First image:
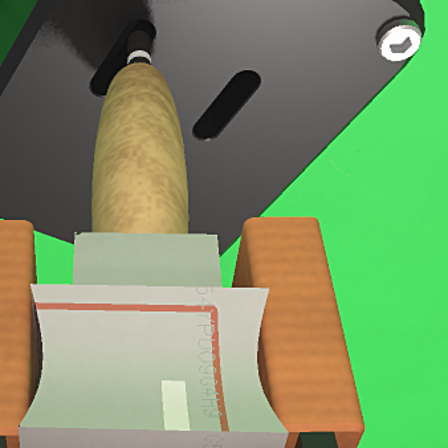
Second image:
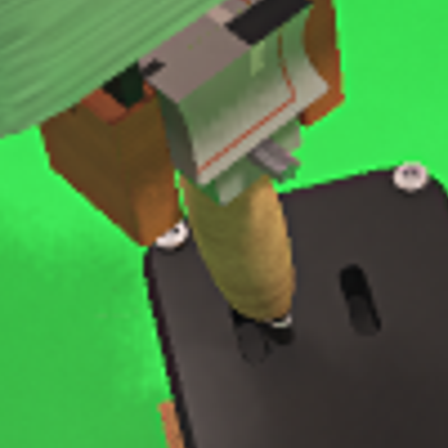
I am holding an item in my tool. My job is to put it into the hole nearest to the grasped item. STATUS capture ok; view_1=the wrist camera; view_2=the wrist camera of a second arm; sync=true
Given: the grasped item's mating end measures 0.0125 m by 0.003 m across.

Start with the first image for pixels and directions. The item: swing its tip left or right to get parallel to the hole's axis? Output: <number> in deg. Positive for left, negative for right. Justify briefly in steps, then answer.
Tip at (137,68)
50 mm back along its center line: (142,356)
If it were straight, that would be at (160,367)
The difference has a component of 17.0 px left
At about 9.66 px/mm, that's 17.0 / 9.66 = 1.8 mm
Its tail end leans asin(1.8 / 50) = 2° that way, so its tip points right
Final answer: 2
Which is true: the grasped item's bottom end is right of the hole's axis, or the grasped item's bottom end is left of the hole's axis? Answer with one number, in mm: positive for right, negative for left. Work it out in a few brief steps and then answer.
Tip at (137,68), hole at (121,60)
Gap along the axis ≈ 0.4 mm
Pushed straight in, it lands at (137,67)
Its miss has a component of 15.0 px right
Scale that way ≈ 7.35 px/mm
Offset = 15.0 / 7.35 = 2.0 mm
Final answer: 2.0
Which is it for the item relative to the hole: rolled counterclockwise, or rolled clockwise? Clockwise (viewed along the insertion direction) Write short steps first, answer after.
Across its tip, its midline runs from (126,68) to (147,69)
Matched to the hole, that would run from (128,64) to (146,73)
So it's rolled about 29° counterclockwise
Final answer: Counterclockwise
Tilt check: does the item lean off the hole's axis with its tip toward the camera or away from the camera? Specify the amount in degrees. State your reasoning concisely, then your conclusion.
If it were straight, the item would be seen about 37° from end-on
It's seen about 35° from end-on
Its tail end leans 37 - 35 = 2° toward the camera, so its tip points away from the camera
Final answer: Away, 2°
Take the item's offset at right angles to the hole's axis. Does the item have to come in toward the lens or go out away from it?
in
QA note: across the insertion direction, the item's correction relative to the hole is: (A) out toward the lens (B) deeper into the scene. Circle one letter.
A
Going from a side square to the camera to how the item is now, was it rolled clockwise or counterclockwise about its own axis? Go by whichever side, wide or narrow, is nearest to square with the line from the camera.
Clockwise
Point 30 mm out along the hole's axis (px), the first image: (131,219)
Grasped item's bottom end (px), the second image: (264,321)
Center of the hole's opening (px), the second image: (249,327)
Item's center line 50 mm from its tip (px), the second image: (202,99)
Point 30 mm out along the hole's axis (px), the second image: (224,201)
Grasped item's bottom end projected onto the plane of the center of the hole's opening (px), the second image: (265,323)
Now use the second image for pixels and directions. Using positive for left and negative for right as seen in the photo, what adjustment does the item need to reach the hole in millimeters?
+2.4 mm
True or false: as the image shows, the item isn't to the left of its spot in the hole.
True
